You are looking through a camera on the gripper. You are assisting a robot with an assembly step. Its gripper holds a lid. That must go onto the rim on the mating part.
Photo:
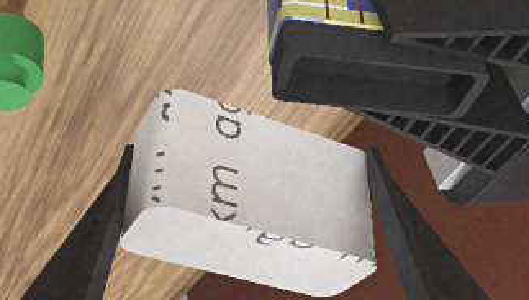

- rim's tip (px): [378, 87]
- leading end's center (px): [253, 145]
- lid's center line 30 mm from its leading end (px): [251, 245]
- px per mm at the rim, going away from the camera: 2.4
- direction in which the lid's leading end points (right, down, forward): [0.03, -0.83, 0.55]
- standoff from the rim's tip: 11.2 mm
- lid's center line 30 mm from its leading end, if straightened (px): [254, 246]
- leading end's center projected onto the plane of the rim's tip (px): [253, 112]
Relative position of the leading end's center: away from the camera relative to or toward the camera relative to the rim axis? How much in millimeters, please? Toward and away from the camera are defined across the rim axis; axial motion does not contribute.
away, 6.4 mm
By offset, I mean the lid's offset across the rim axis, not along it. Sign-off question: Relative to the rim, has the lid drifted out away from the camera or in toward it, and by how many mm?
Out away from the camera, 6.4 mm
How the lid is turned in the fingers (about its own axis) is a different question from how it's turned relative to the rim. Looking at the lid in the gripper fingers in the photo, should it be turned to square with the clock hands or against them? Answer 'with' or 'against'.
against
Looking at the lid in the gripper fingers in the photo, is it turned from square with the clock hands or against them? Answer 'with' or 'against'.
with
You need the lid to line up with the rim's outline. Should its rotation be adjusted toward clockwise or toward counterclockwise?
It should be adjusted toward counterclockwise.
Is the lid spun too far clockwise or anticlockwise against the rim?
clockwise
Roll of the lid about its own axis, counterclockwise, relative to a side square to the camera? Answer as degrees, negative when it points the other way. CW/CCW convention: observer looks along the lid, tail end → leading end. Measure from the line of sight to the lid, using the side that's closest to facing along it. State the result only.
-26
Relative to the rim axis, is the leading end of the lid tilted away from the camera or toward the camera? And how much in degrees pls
away, 1 deg
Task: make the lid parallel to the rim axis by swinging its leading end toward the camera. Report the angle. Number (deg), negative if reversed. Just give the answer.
1
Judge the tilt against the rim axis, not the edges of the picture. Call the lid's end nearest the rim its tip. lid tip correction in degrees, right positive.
-2
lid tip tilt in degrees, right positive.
2
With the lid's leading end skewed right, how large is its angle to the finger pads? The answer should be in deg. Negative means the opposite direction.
2
